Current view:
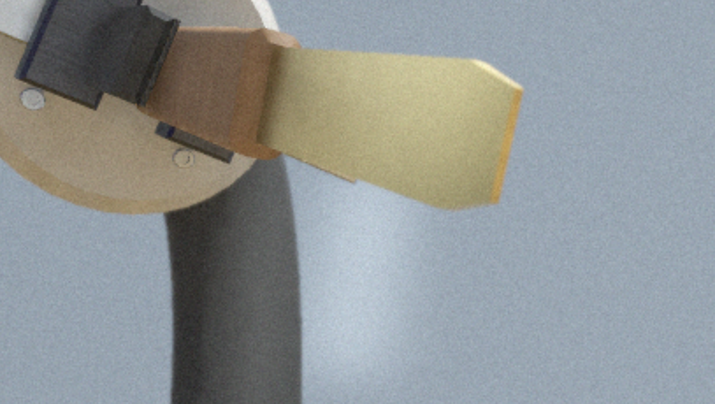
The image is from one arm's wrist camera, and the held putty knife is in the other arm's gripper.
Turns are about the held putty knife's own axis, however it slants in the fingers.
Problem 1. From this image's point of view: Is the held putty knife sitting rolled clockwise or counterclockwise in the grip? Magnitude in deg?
counterclockwise, 12 degrees

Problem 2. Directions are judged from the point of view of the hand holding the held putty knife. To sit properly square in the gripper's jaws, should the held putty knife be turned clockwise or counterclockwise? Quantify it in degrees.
counterclockwise, 12 degrees

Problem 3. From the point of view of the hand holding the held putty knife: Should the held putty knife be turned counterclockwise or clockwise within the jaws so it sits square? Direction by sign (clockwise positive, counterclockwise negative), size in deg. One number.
-12

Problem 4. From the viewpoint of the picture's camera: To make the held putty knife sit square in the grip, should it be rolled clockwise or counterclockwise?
clockwise
